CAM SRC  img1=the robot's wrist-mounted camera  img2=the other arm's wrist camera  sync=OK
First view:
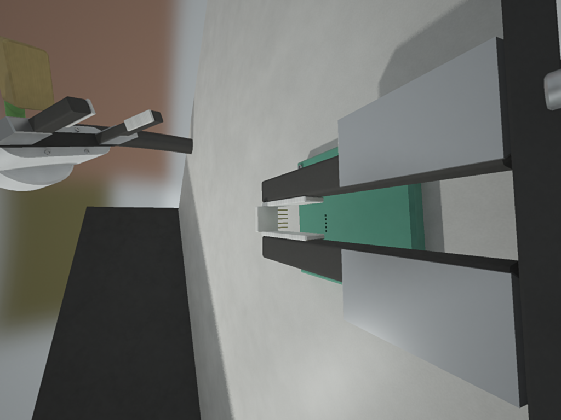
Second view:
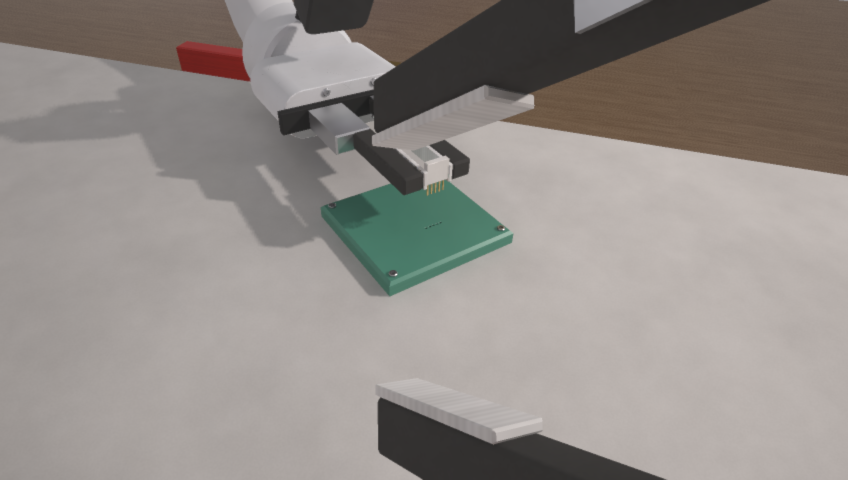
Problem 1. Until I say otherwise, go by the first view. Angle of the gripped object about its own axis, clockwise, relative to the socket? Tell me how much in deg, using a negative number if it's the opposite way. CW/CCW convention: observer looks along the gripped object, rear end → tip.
1.0
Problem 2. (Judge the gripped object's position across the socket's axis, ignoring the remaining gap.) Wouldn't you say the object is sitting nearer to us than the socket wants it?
No
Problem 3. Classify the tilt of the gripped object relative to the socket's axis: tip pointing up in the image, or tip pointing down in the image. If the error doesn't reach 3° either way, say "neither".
neither
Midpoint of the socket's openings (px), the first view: (325, 223)
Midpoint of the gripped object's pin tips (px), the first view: (287, 218)
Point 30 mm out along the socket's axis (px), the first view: (288, 224)
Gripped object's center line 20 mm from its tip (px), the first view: (257, 219)
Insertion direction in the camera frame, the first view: [0.84, 0.01, 0.54]
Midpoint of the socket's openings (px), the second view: (433, 225)
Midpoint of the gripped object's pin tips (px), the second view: (434, 192)
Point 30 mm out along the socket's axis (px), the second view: (435, 182)
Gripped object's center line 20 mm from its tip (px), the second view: (436, 160)
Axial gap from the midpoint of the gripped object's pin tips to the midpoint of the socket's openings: 27.2 mm
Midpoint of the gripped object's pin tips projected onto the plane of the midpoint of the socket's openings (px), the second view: (432, 231)
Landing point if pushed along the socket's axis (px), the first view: (320, 218)
